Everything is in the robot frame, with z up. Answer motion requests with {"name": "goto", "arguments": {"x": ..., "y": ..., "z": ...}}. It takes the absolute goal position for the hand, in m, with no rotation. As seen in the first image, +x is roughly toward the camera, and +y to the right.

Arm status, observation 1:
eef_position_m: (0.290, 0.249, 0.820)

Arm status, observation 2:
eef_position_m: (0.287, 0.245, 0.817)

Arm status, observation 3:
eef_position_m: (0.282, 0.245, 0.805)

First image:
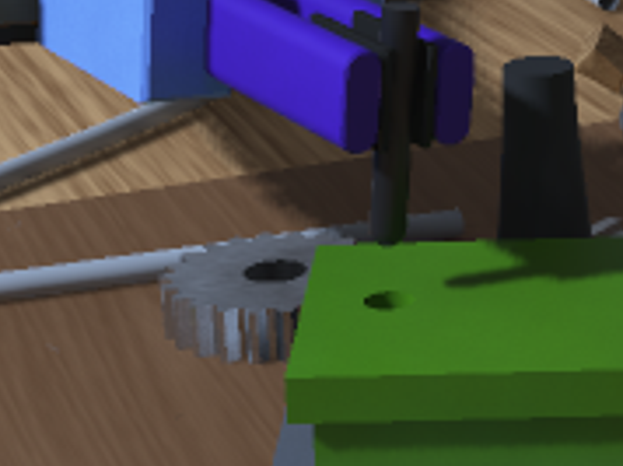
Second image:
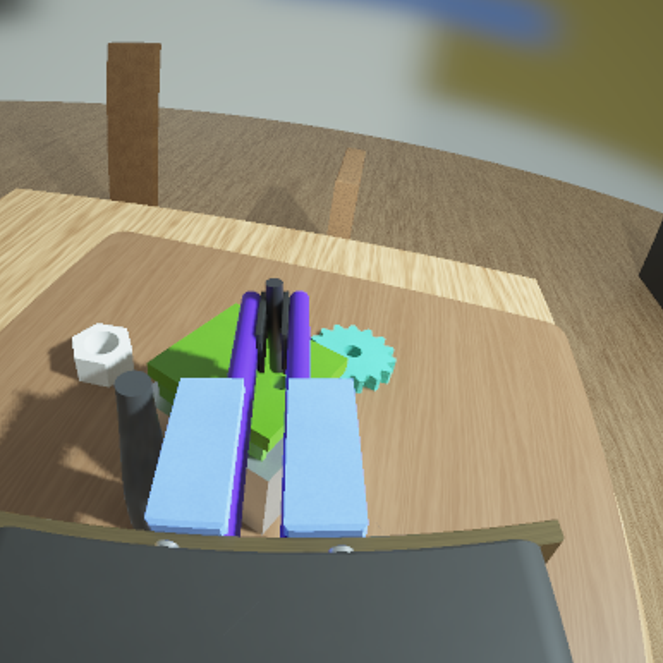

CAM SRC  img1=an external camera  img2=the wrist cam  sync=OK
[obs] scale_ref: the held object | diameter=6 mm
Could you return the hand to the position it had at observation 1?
{"name": "goto", "arguments": {"x": 0.290, "y": 0.249, "z": 0.820}}
